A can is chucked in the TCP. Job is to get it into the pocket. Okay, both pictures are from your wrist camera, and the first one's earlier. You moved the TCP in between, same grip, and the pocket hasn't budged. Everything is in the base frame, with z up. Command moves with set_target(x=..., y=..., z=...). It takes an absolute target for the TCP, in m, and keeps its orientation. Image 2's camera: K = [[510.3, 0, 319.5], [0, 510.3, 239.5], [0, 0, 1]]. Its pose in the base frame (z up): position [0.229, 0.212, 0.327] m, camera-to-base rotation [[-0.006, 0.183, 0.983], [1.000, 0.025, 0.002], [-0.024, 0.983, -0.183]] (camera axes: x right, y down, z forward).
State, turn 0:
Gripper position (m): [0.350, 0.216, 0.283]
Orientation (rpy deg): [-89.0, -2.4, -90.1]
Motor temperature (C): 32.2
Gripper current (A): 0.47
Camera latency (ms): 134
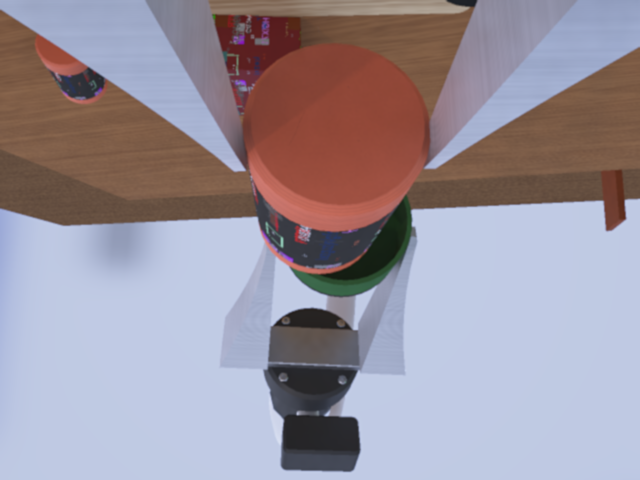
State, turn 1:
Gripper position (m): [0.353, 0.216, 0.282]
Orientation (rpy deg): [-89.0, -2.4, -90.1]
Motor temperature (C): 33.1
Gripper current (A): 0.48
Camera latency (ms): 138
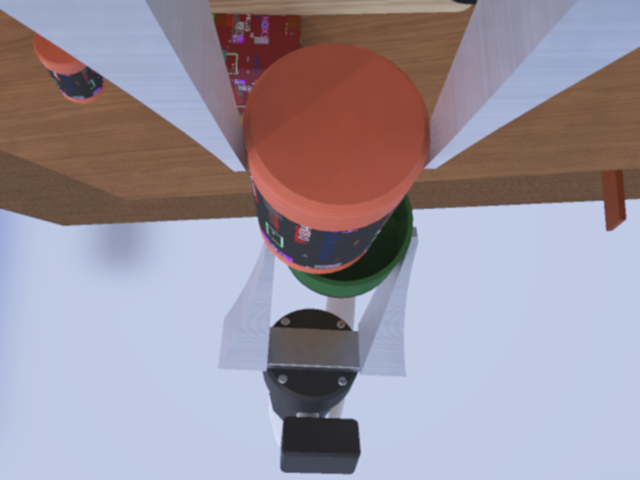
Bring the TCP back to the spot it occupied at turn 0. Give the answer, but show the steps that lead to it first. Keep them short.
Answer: Now at [0.353, 0.216, 0.282]
Move by [-0.003, 0.000, 0.001]
x: 0.353 - 0.003 = 0.350
y: 0.216 + 0.000 = 0.216
z: 0.282 + 0.001 = 0.283
So: set_target(x=0.350, y=0.216, z=0.283)
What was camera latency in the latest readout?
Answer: 138 ms
